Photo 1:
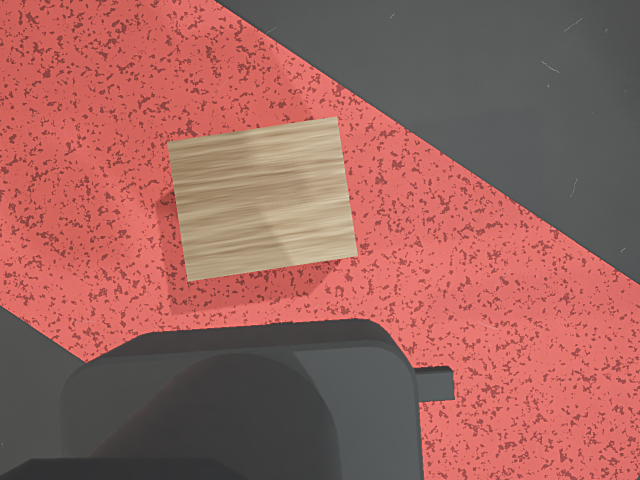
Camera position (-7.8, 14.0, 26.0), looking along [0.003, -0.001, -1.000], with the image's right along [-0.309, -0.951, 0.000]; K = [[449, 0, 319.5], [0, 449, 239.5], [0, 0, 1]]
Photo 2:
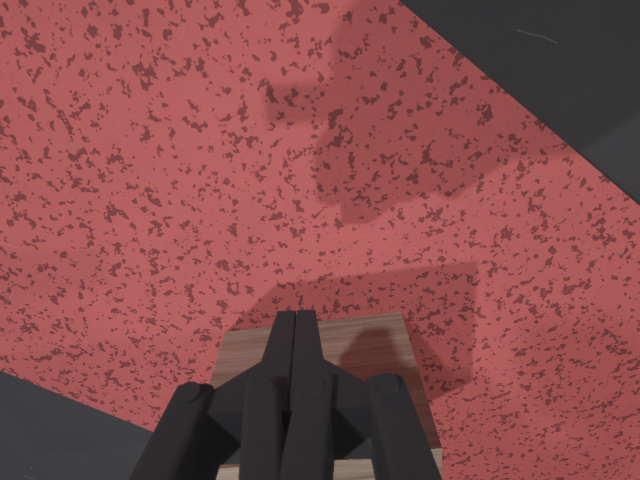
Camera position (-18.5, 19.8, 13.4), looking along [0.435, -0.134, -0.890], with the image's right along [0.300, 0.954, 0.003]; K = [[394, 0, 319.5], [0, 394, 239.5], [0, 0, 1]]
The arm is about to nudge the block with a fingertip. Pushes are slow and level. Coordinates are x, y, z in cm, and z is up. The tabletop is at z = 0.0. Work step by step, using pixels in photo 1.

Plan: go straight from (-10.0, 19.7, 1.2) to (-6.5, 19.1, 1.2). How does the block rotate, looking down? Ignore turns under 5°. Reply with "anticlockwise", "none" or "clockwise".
Center of mass: (270, 204)
Path: (233, 310) to (223, 246)
Looking along the push, its line passes 3.1 cm left of the center of mass.
Pushing on the left turns it clockwise.
Answer: clockwise
